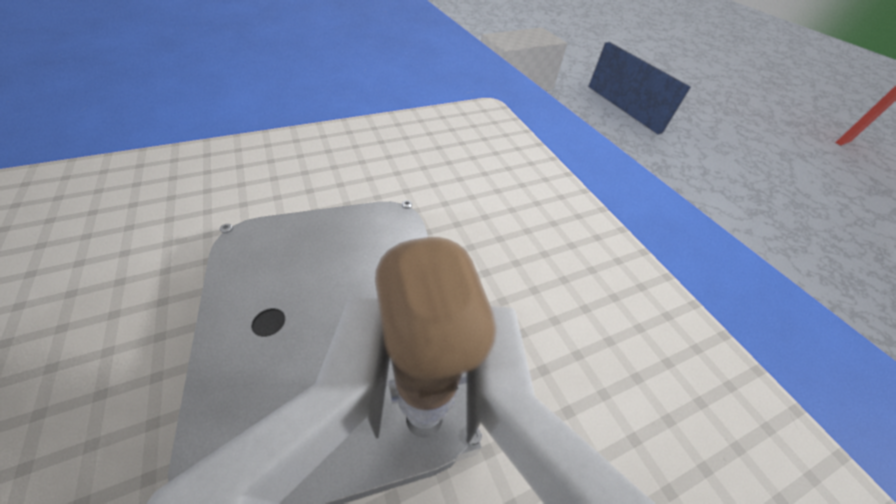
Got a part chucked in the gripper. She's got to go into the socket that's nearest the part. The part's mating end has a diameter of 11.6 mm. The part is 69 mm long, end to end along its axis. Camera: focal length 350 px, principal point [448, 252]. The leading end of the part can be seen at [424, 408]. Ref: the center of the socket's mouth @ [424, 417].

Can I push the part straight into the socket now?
Yes. It's lined up and straight, so push it straight in.
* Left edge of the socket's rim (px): [405, 416]
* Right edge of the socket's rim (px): [442, 417]
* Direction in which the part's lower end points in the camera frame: [-0.07, 0.63, 0.77]
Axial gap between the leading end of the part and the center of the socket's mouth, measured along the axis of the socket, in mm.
Can't tell exactly when looking along the axis: roughly 6 to 20 mm. A look from the side would settle it.
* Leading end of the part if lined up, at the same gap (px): [424, 408]
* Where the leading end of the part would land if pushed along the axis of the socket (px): [424, 416]
